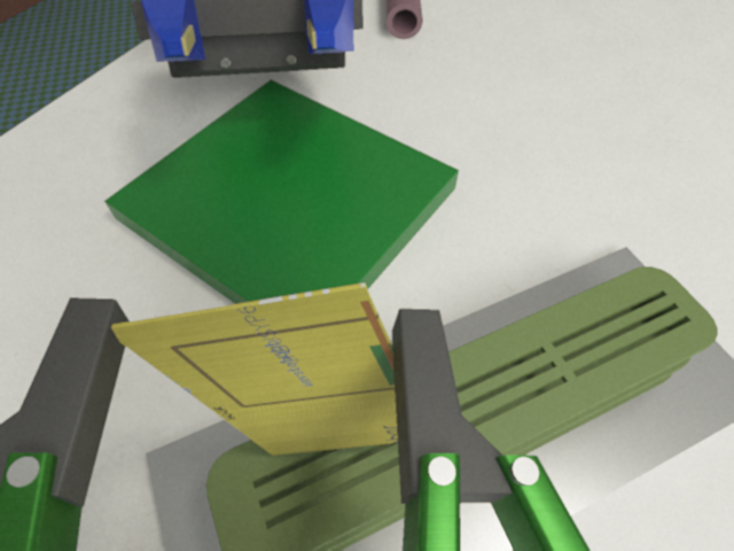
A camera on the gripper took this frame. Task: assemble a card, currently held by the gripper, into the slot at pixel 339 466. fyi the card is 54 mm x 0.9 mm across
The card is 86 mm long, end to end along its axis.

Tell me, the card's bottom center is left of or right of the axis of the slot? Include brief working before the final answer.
Bottom at (350, 446), slot at (339, 466)
Gap along the axis ≈ 8.6 mm
Pushed straight in, it lands at (351, 453)
Its miss has a component of 11.7 px right
Scale that way ≈ 2.98 px/mm
Offset = 11.7 / 2.98 = 3.9 mm
So: Right
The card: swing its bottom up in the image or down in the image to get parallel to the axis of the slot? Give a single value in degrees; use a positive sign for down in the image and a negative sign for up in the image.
-2
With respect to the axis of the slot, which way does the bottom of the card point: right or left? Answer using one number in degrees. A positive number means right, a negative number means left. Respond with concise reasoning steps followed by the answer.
Bottom at (350, 446)
50 mm back along its center line: (295, 383)
If it were straight, that would be at (343, 388)
The difference has a component of 49.2 px left
At about 4.1 px/mm, that's 49.2 / 4.1 = 12.0 mm
Its rear end leans asin(12.0 / 50) = 14° that way, so its bottom points right
So: 14
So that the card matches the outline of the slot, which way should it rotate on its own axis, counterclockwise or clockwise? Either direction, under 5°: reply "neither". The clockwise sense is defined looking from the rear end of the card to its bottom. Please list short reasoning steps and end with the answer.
Across its bottom, its midline runs from (276, 453) to (429, 438)
Matched to the slot, that would run from (280, 485) to (419, 407)
So it's rolled about 23° clockwise
So: Counterclockwise
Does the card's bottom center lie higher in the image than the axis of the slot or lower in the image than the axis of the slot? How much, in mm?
Higher, 4.3 mm
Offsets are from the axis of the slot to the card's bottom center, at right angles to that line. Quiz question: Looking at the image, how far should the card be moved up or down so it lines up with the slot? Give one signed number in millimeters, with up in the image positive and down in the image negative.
-4.3 mm
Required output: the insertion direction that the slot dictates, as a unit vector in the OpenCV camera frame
[0.01, 0.56, 0.83]
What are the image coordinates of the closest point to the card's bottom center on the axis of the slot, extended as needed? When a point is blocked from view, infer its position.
(338, 460)
